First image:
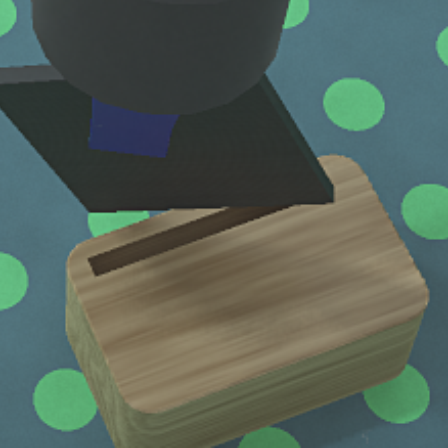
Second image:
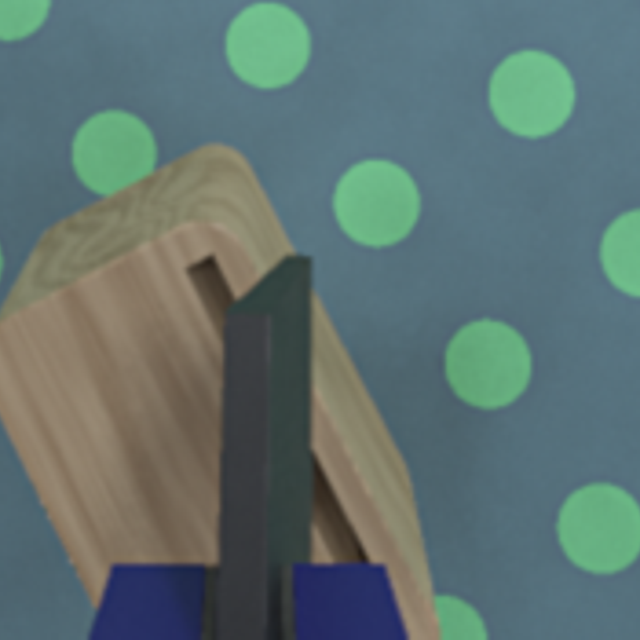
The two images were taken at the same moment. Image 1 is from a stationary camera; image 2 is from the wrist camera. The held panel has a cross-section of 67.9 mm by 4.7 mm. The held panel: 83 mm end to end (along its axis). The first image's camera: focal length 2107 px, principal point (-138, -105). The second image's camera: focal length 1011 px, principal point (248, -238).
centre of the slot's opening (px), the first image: (207, 225)
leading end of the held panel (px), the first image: (209, 200)
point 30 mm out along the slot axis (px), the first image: (214, 175)
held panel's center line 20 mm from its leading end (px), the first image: (188, 171)
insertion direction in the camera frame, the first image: [0.07, 0.57, 0.81]
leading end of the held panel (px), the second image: (298, 485)
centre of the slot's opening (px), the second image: (289, 439)
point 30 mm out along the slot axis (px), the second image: (292, 566)
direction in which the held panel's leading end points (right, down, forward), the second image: [0.11, 0.38, 0.92]
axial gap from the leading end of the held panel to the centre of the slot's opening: 12.6 mm
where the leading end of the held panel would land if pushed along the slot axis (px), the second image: (296, 437)
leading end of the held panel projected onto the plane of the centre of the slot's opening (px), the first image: (206, 221)
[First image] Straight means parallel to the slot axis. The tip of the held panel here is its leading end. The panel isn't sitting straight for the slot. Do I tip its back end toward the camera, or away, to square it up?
Away
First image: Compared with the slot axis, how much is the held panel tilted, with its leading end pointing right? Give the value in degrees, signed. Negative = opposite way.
+19.0
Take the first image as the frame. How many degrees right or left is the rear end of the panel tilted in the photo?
19.0° left.
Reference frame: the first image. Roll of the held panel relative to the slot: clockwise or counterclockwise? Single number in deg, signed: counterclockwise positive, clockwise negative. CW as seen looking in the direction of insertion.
-28.0
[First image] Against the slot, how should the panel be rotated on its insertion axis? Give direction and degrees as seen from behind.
Anticlockwise 28.0°
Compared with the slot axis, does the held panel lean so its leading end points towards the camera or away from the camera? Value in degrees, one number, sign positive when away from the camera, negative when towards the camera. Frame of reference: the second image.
+19.5
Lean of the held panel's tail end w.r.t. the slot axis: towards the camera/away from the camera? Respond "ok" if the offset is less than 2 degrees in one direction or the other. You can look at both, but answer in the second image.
towards
